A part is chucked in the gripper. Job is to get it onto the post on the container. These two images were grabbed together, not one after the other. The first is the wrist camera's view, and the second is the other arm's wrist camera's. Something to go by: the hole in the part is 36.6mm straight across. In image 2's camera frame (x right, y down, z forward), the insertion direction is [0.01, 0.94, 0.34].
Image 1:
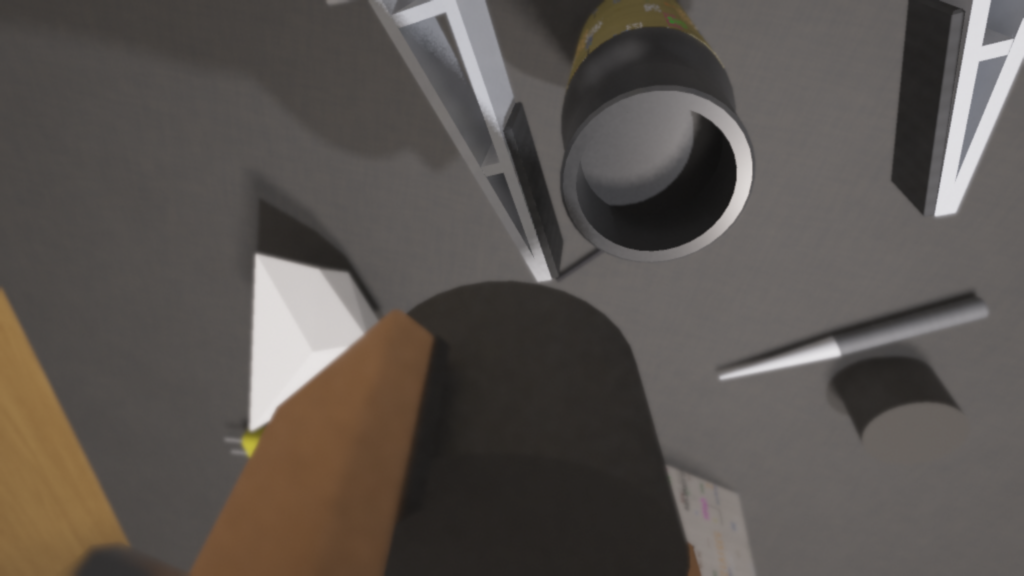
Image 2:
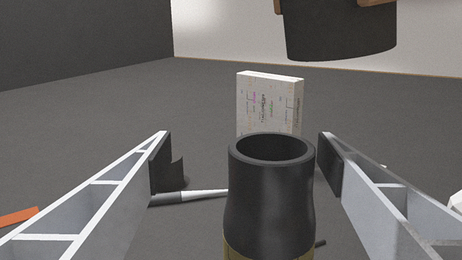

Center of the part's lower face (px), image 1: [505, 390]
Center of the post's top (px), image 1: [654, 184]
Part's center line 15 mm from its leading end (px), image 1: [503, 469]
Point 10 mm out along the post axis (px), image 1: [657, 209]
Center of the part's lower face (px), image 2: [339, 50]
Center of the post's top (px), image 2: [271, 146]
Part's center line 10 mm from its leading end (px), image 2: [337, 25]
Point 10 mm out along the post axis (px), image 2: [272, 122]
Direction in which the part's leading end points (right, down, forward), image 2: [0.16, 0.93, 0.33]
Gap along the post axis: 35.5 mm
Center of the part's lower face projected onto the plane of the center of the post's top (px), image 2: [331, 134]
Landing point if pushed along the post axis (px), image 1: [533, 268]
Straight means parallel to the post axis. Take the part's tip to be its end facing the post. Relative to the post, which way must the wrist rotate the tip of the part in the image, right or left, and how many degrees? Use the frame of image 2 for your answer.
Left, 8.6 degrees
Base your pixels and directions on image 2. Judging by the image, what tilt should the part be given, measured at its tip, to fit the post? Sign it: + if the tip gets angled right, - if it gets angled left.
-8.6°
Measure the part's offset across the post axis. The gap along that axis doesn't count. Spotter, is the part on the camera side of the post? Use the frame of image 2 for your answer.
No
